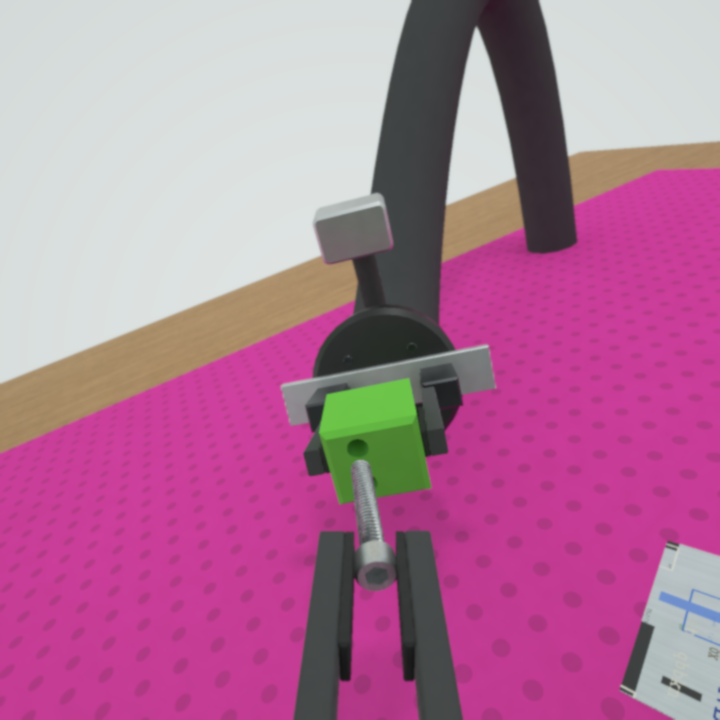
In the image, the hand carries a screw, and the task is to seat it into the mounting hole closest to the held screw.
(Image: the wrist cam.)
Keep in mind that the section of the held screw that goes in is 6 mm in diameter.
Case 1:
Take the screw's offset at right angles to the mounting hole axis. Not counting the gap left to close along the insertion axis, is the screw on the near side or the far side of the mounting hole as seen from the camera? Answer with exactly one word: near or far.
near
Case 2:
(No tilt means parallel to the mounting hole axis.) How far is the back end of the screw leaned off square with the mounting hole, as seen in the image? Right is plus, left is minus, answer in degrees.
5.8°
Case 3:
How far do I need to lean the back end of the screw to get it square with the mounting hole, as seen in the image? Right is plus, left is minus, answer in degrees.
-5.8°
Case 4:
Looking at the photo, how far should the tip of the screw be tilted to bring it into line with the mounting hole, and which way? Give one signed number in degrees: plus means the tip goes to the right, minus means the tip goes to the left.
5.8°
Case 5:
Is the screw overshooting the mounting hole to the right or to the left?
right
